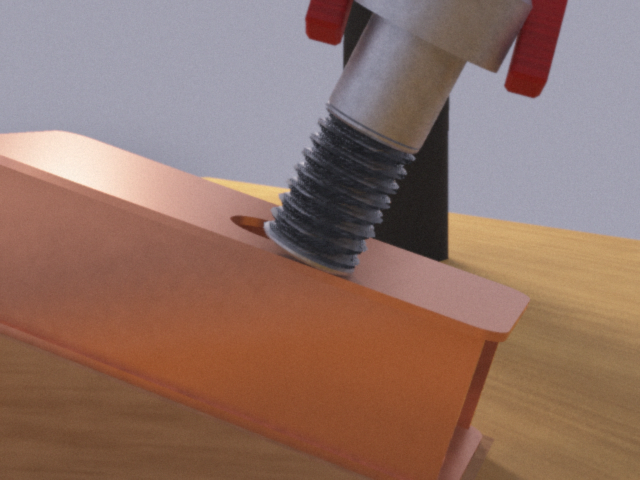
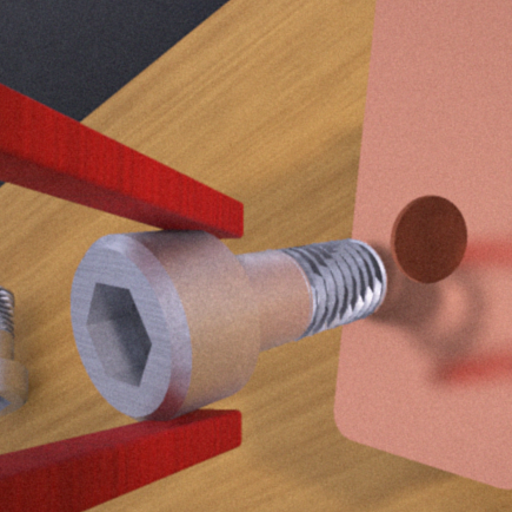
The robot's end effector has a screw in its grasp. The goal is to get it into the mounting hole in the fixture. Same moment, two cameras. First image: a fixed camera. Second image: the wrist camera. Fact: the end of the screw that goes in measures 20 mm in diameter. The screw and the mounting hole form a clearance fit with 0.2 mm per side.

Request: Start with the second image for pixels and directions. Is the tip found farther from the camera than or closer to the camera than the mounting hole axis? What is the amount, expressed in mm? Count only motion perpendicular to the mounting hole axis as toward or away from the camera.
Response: 17.6 mm farther
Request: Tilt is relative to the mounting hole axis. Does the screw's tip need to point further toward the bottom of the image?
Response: Yes
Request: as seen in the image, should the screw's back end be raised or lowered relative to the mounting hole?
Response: it should be raised.
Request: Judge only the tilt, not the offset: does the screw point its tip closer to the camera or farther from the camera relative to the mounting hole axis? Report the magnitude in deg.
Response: 0.5° closer
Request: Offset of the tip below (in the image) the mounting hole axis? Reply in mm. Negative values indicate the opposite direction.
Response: 11.1
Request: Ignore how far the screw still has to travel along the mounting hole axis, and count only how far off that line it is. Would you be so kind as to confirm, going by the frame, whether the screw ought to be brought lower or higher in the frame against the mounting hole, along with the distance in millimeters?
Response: Higher, 11.1 mm
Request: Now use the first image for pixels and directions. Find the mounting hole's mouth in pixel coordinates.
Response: (277, 232)
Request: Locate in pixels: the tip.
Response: (307, 251)
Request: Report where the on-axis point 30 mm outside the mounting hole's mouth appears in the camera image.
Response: (321, 92)
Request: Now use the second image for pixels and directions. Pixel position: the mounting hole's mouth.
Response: (427, 239)
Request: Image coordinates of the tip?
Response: (356, 278)
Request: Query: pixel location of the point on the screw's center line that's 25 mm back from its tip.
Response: (283, 295)
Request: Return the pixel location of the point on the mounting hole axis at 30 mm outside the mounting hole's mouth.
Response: (349, 224)
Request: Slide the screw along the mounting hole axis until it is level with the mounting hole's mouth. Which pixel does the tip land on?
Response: (360, 278)
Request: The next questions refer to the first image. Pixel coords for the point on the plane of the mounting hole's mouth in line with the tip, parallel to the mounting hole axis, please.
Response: (304, 260)
